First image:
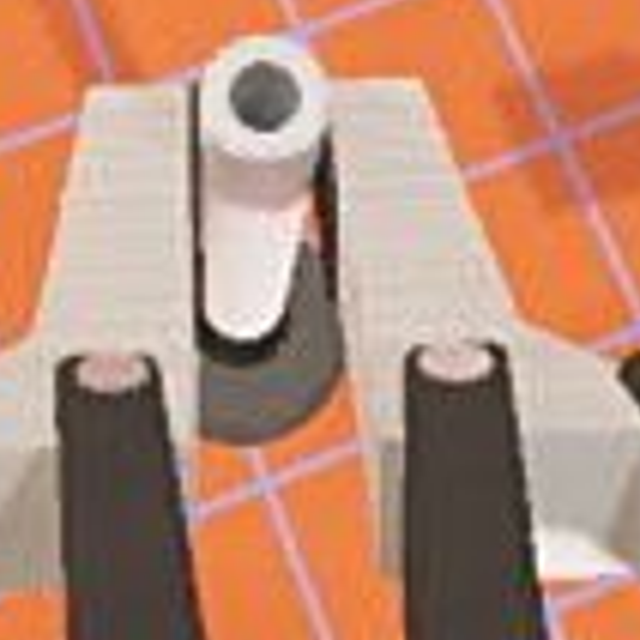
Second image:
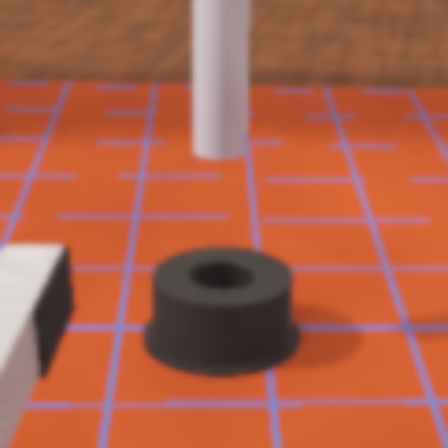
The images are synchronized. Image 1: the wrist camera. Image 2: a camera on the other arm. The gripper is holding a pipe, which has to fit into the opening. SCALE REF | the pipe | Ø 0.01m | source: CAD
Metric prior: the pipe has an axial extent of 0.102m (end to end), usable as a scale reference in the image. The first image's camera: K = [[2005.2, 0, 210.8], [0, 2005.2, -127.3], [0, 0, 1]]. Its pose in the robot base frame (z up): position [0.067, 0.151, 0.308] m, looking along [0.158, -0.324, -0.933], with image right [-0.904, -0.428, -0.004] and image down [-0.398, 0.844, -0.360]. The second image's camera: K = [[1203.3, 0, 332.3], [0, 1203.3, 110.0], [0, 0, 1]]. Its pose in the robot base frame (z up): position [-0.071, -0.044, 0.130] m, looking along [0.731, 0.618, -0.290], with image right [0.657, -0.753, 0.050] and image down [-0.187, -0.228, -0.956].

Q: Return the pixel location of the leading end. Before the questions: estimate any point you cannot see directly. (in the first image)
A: (243, 296)
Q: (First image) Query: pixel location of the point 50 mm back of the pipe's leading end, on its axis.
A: (251, 222)
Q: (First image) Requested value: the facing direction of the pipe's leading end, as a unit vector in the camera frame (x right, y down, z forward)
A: [0.00, 0.35, 0.94]
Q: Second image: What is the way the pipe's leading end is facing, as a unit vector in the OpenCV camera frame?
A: [-0.04, 0.96, 0.29]
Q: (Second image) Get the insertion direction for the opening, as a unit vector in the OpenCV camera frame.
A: [-0.05, 0.96, 0.29]
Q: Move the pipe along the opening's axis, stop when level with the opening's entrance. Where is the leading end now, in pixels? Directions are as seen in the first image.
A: (241, 327)
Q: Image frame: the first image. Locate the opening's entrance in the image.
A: (241, 318)
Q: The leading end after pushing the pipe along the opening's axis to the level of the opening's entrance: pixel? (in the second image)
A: (217, 273)
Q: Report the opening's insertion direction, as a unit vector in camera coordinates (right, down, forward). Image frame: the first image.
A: [0.00, 0.36, 0.93]
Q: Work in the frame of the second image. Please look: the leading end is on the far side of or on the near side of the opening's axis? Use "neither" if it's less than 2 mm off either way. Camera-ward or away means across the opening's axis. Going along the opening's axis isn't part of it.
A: neither
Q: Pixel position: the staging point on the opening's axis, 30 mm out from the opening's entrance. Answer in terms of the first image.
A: (243, 281)
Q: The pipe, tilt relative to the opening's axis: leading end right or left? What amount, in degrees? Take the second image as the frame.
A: Right, 1°
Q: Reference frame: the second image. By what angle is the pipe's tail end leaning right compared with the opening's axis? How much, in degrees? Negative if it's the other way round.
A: -1
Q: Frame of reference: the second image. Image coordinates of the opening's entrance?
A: (223, 274)
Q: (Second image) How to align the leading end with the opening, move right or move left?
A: Right
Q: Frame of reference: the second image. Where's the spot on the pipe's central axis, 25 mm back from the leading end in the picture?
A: (222, 23)
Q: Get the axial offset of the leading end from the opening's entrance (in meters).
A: 0.0256 m
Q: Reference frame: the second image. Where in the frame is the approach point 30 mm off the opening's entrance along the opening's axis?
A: (227, 130)
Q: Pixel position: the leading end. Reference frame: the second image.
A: (220, 151)
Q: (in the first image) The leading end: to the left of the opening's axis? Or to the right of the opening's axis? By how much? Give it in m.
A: 0.0000 m
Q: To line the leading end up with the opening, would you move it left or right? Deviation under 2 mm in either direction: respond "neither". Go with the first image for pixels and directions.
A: neither
